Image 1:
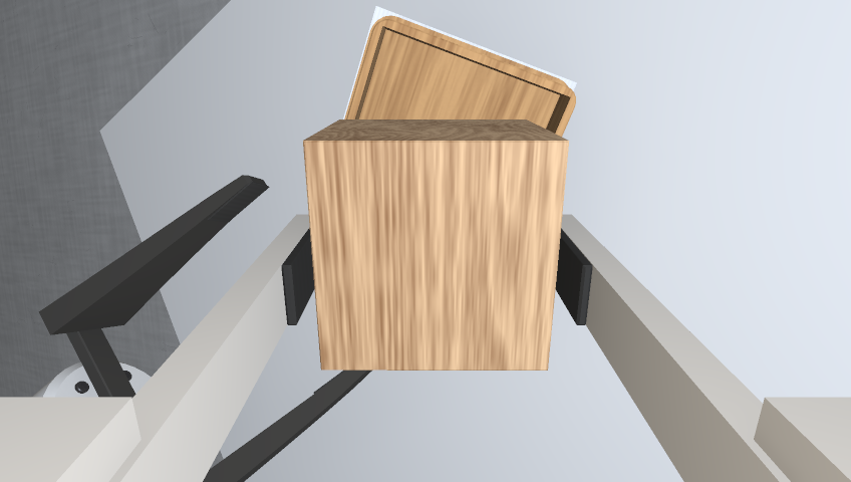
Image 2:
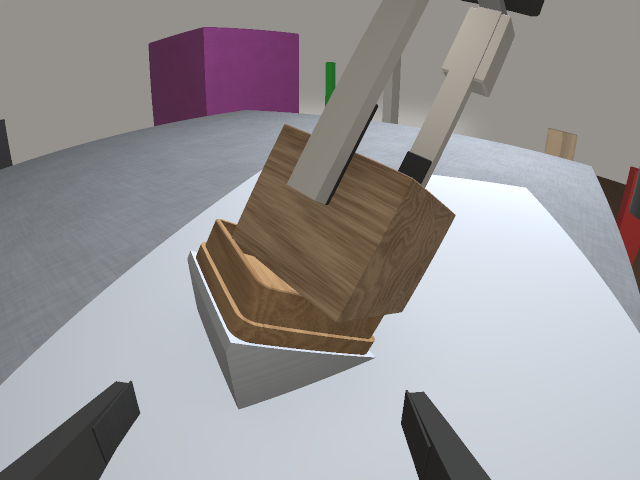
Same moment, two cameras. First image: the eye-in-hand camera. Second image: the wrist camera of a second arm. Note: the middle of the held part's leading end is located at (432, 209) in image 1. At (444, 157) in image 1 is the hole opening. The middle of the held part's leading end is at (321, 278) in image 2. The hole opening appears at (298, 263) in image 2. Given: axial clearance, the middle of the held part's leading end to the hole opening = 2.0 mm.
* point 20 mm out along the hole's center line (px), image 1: (446, 170)
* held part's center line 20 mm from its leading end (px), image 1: (433, 229)
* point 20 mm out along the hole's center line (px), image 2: (319, 220)
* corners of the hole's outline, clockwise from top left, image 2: (220, 219), (317, 251), (383, 310), (264, 283)
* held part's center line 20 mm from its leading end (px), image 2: (345, 231)
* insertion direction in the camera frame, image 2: [-0.44, 0.87, 0.20]
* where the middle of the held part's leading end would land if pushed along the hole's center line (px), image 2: (319, 282)
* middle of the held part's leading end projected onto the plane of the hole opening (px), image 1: (432, 207)
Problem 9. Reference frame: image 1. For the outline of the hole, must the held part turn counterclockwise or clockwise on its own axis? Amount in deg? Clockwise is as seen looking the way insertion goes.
19° clockwise
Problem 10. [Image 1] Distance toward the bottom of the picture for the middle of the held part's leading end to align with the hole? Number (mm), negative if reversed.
-15.1
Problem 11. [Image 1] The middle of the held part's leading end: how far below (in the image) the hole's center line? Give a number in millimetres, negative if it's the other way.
15.1
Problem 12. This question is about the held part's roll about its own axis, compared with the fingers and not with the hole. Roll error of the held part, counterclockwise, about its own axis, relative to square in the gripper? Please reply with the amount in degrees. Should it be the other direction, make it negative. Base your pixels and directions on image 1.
0
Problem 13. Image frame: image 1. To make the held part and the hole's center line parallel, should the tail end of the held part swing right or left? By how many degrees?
0°
